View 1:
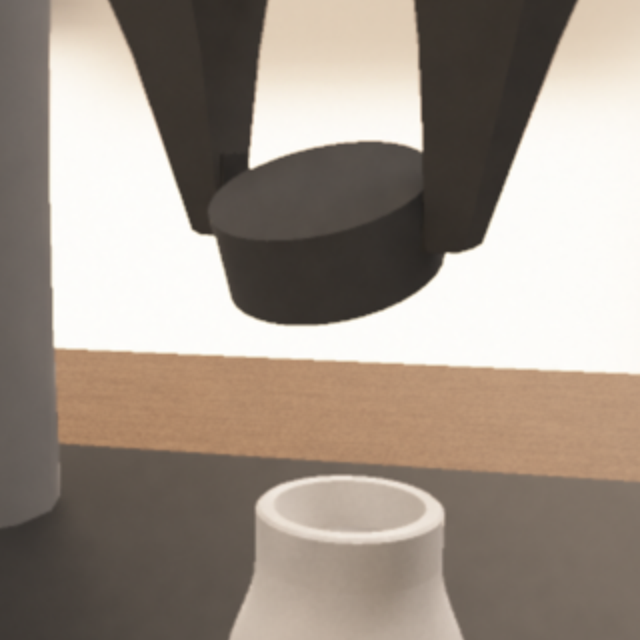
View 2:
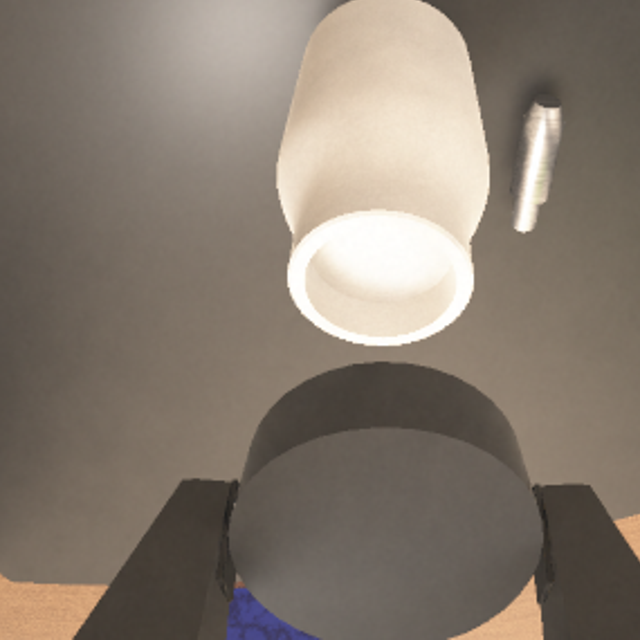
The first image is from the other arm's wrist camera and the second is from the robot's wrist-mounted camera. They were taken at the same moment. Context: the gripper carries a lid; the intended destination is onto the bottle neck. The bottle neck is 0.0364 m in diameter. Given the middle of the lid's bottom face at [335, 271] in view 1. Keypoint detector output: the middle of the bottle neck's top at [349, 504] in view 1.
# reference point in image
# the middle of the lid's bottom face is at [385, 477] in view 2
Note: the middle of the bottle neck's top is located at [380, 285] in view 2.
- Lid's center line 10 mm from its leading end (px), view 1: [325, 221]
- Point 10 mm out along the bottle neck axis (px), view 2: [379, 322]
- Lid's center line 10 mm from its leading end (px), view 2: [385, 520]
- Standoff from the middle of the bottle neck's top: 47 mm
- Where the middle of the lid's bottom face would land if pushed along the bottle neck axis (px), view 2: [387, 268]
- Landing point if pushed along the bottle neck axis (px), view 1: [331, 510]

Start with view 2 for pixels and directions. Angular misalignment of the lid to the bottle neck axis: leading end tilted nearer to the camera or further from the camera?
Further

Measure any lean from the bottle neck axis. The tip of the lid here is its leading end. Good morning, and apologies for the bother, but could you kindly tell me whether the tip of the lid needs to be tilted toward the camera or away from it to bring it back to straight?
Toward

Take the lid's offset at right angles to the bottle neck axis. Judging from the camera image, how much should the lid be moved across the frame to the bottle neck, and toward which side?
1 mm toward the left

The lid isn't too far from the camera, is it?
No, it isn't.

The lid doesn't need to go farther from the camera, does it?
Yes, it does.

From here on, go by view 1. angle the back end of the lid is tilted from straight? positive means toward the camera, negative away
+19°

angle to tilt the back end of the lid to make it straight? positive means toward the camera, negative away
-19°
